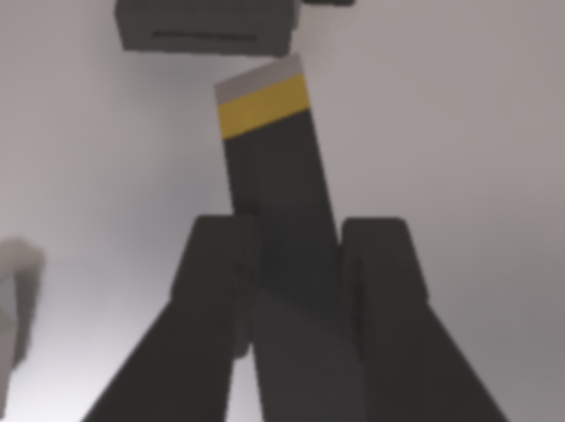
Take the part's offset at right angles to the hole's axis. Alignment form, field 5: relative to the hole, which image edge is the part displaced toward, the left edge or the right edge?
Right edge
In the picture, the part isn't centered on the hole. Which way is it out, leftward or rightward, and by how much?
Rightward, 9.1 mm
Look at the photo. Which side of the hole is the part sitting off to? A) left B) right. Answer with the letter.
B
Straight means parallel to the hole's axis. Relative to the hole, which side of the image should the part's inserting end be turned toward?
Right
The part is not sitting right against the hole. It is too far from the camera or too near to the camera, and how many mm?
Too far from the camera, by 2.5 mm.
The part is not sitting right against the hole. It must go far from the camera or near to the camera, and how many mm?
Near to the camera, by 2.5 mm.
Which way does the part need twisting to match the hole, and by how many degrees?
Clockwise, 29°
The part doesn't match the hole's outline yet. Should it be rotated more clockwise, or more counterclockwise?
It should be rotated more clockwise.
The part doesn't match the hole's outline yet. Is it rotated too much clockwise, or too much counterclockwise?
It's rotated too much counterclockwise.
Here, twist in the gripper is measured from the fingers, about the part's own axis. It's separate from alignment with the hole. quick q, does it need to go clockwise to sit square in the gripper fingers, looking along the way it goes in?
yes
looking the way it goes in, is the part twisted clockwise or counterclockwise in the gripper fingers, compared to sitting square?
counterclockwise
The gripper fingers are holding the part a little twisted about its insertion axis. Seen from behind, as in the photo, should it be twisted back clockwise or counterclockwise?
Clockwise
